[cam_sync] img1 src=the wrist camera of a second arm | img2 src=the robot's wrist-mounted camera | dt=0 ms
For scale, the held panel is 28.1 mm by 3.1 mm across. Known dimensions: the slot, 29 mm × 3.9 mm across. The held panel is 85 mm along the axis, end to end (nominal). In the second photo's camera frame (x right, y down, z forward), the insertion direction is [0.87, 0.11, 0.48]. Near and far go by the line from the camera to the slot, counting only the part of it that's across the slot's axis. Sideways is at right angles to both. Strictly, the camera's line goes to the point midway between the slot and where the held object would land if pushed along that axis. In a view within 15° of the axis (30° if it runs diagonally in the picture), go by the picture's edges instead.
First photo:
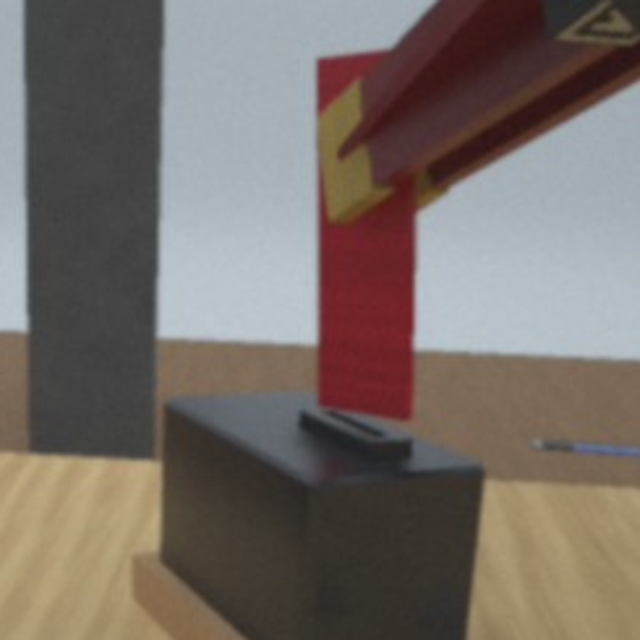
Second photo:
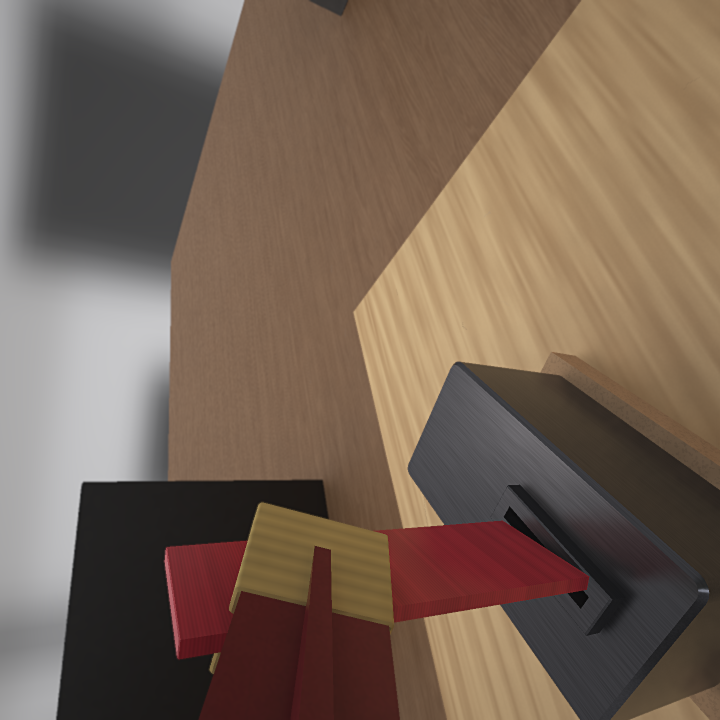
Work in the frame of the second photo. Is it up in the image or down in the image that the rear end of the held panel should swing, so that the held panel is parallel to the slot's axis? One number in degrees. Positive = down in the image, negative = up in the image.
0
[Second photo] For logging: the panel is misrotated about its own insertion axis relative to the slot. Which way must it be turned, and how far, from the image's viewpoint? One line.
clockwise 20 degrees
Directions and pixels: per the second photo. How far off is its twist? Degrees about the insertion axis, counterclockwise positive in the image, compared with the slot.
+20
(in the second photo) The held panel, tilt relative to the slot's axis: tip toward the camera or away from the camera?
Toward
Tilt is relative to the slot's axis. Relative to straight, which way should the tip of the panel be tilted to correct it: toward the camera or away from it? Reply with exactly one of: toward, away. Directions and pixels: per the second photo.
away
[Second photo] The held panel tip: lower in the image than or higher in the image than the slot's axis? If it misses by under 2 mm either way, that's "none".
none
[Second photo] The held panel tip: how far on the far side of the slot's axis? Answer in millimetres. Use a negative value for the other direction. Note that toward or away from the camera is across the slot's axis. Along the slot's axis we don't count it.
-2.3
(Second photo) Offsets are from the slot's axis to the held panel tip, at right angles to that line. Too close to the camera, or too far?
Too close.
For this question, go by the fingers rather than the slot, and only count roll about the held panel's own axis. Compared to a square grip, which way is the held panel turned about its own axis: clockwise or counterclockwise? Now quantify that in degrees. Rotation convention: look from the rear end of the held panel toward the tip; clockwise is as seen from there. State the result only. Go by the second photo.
20 deg counterclockwise
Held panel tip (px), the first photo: (363, 413)
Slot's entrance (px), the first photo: (353, 423)
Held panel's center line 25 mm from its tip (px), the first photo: (364, 313)
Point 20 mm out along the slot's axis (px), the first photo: (359, 344)
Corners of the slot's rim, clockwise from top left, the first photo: (319, 411), (332, 410), (390, 435), (376, 436)
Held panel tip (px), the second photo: (541, 551)
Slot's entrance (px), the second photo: (542, 553)
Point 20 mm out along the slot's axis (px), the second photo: (481, 559)
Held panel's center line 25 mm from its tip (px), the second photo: (457, 561)
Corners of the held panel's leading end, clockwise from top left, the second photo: (503, 520), (590, 576), (587, 589), (501, 531)
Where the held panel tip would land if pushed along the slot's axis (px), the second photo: (548, 550)
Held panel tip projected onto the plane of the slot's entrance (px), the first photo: (362, 423)
